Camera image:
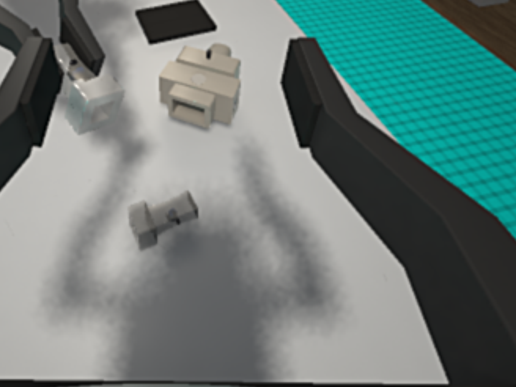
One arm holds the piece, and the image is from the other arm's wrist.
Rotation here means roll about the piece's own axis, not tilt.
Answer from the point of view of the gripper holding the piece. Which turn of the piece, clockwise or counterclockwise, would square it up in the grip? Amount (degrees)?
14 deg clockwise
